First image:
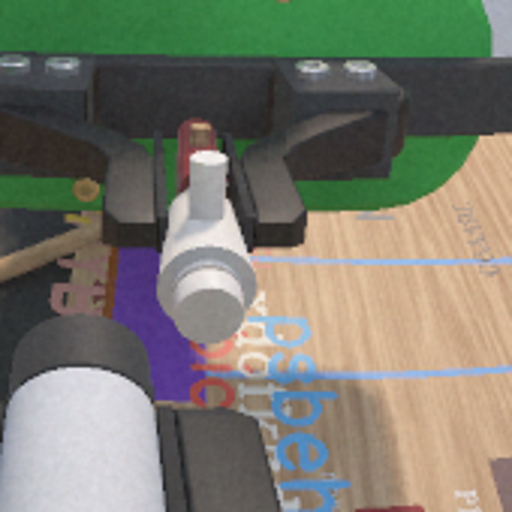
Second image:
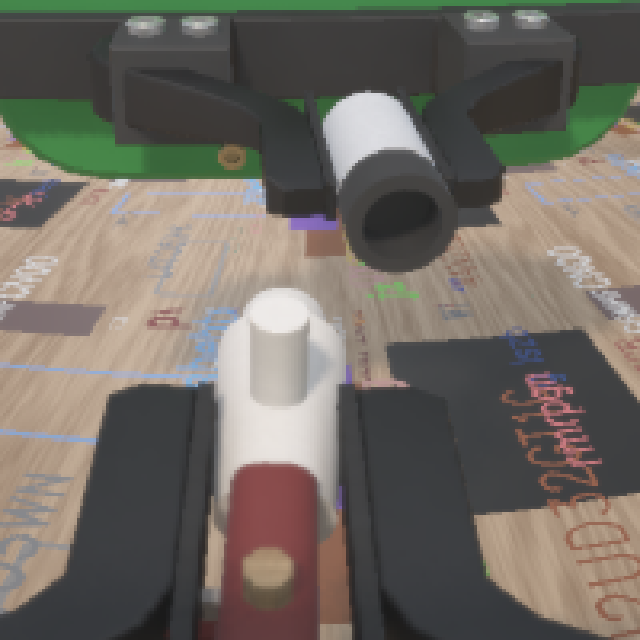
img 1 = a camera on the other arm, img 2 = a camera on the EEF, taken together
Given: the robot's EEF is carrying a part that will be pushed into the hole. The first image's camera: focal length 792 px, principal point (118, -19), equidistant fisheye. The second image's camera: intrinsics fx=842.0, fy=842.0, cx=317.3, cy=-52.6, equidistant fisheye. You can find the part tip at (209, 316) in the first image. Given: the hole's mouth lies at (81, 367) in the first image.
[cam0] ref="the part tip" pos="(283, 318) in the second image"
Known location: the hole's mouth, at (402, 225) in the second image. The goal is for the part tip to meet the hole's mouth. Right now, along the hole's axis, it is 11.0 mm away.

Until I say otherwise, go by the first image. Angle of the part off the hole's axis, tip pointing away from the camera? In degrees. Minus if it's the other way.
-3
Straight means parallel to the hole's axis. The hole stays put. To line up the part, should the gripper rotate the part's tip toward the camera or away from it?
Rotate the tip 3° away from the camera.
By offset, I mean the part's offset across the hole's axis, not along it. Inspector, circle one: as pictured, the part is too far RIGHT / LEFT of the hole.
Right
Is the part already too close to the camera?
No
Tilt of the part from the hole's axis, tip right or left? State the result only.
left
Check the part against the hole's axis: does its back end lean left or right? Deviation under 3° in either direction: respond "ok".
right
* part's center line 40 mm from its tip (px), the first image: (195, 164)
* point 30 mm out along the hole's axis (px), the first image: (83, 204)
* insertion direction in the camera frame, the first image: [0.03, 0.20, -0.98]
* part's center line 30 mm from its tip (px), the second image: (270, 606)
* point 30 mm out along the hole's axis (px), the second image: (483, 427)
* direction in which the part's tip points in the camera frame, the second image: [-0.01, -0.22, 0.98]
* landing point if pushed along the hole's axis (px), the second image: (276, 254)
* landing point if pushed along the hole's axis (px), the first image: (225, 388)
